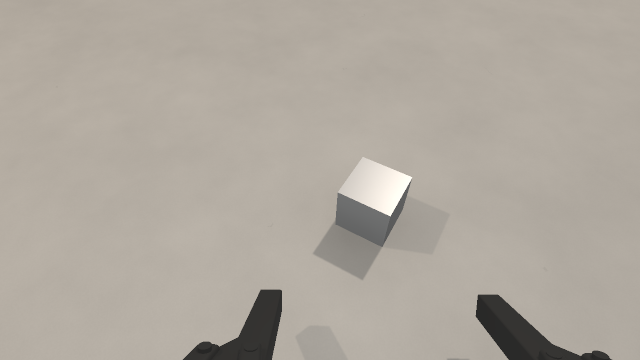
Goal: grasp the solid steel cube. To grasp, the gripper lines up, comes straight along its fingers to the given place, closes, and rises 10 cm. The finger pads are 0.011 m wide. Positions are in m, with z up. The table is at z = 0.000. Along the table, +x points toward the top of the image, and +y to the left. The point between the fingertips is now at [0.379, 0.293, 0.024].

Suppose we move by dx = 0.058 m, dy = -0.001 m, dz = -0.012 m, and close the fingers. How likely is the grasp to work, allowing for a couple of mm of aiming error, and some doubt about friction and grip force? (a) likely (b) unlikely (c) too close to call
a

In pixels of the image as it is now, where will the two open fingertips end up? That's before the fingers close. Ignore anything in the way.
[291, 212] and [444, 215]

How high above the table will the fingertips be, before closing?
0.011 m

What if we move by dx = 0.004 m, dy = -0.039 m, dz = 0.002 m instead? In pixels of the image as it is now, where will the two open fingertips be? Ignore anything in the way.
[368, 291] and [562, 296]

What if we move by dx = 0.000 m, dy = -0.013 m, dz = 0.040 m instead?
[308, 258] and [545, 264]

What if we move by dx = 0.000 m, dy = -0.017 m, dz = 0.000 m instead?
[320, 301] and [514, 306]
